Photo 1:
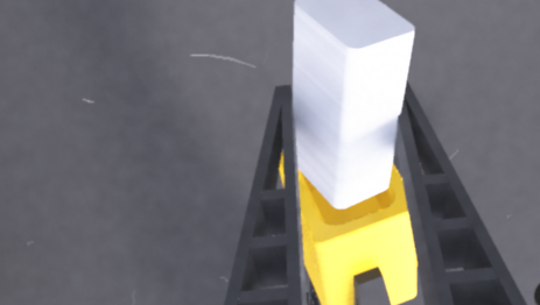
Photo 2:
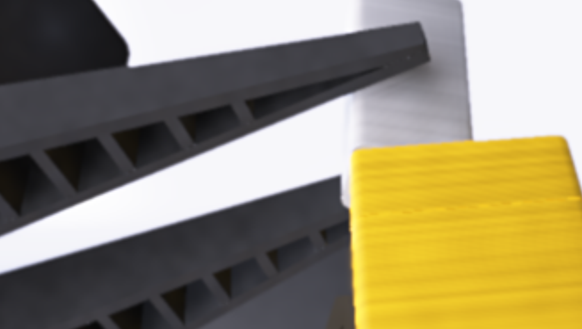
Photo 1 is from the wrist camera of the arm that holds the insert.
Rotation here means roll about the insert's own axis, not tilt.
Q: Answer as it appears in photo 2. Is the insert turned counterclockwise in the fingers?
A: No
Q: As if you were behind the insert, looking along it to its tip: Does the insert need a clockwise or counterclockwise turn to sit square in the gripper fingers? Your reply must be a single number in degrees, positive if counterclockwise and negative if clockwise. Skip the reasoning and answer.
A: -30.3
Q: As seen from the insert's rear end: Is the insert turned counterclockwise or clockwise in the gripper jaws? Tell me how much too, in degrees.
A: Counterclockwise, 30.3°
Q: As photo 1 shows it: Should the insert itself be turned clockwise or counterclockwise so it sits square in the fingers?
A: Clockwise
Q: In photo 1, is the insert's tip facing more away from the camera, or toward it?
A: Away
